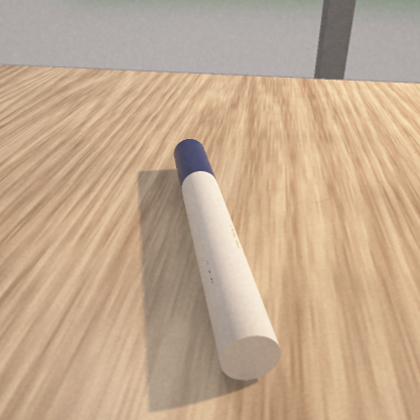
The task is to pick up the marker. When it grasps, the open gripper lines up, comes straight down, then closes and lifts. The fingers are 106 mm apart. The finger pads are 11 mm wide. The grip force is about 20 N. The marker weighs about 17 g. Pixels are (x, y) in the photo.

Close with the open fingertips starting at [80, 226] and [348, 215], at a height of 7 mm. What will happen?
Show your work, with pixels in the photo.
Way in: clear.
The fingers overlap it by 9 mm from their tips.
Width at the pads: 16 mm
Once gripped, the pads press on it head-on.
Weight: about 17 g
Center of mass: [209, 221], 2 mm horizontally from the middle of where it's gripped
The pads can hold that.
Answer: It's held firmly, and lifts cleanly.
